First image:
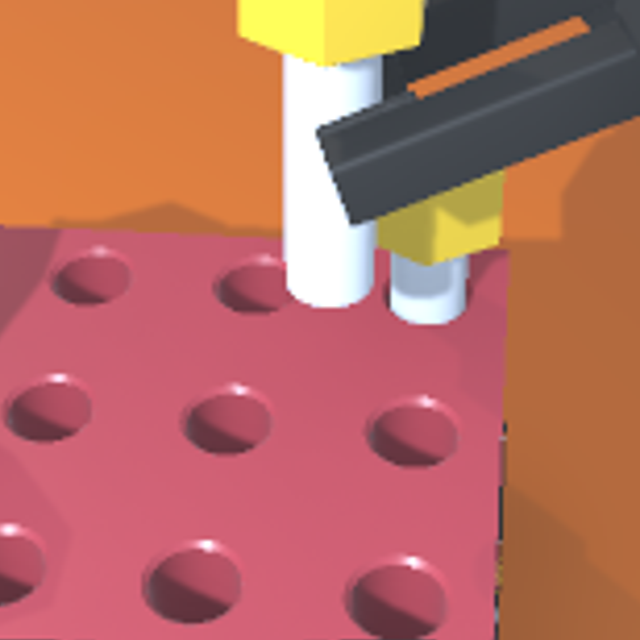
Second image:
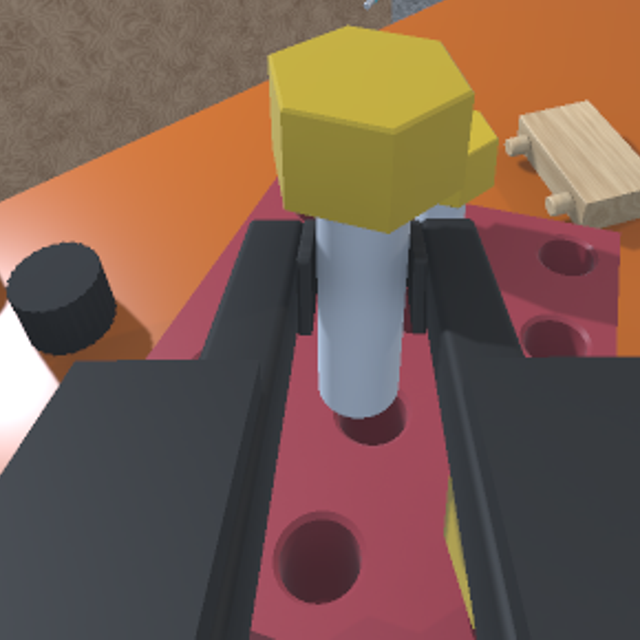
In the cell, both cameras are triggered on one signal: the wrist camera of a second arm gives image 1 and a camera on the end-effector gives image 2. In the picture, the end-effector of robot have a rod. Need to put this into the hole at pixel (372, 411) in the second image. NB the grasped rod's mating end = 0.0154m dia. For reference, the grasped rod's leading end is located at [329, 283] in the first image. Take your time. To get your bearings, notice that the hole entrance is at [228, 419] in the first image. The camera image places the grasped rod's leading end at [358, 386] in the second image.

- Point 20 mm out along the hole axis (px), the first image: [221, 342]
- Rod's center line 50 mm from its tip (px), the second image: [364, 180]
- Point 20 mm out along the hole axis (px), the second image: [373, 353]
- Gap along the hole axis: 33 mm
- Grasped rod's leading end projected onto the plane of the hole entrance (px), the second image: [359, 489]
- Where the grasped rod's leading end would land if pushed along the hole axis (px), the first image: [332, 414]
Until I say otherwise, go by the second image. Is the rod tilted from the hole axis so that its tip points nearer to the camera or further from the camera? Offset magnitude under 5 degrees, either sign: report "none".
none
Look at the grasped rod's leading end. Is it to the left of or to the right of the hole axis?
Left
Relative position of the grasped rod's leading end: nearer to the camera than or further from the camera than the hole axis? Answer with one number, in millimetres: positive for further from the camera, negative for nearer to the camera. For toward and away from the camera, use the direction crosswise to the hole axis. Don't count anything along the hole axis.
-20
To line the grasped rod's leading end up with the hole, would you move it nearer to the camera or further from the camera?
Further
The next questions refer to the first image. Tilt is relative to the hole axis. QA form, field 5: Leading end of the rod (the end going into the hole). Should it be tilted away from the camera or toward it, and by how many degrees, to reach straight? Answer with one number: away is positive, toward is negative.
2°
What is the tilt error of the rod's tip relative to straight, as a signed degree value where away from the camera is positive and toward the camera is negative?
-2°
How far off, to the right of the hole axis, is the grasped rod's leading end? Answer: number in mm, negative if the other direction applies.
20
